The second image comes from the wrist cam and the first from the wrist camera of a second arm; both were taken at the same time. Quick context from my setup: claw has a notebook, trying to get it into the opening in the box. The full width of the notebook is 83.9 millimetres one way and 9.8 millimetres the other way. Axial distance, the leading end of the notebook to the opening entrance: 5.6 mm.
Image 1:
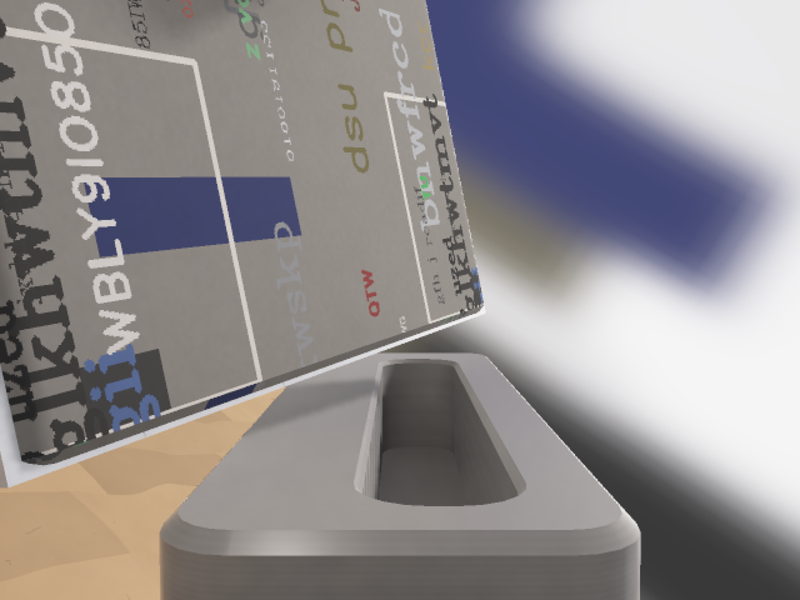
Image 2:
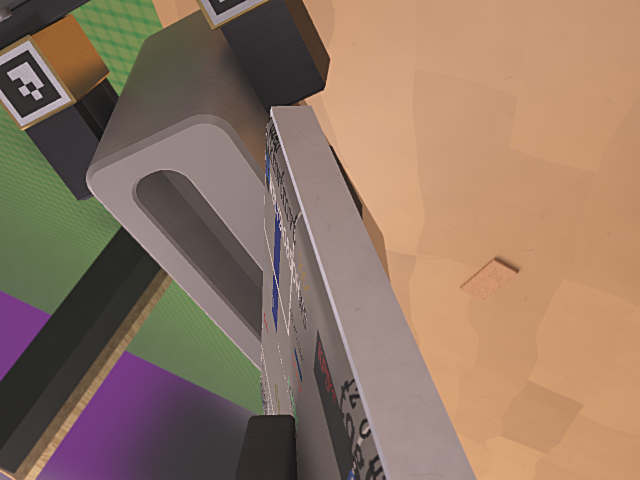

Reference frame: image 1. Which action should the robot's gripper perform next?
Swing the notebook's rear end 11.1° right, pivoting on its leading end. Turn it 31.2° counterclockwise, as seen from its rear end. Move the notebook 13.8 mm right and 8.9 mm farther from the camera. Then push it straight in.
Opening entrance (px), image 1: (425,401)
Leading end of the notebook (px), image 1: (315,368)
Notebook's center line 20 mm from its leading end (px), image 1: (282,205)
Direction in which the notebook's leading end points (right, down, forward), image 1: [0.19, 0.98, 0.04]
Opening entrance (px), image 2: (254,299)
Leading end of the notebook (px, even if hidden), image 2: (283,274)
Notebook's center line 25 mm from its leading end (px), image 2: (302,354)
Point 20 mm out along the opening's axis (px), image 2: (250,364)
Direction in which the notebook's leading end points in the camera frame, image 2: [-0.20, -0.59, 0.78]
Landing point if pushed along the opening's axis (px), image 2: (283,258)
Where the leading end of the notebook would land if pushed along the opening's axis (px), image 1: (315,415)
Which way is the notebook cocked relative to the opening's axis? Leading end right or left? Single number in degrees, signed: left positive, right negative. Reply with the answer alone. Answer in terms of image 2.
9.7
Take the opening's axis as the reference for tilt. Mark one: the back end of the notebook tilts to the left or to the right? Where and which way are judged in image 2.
right
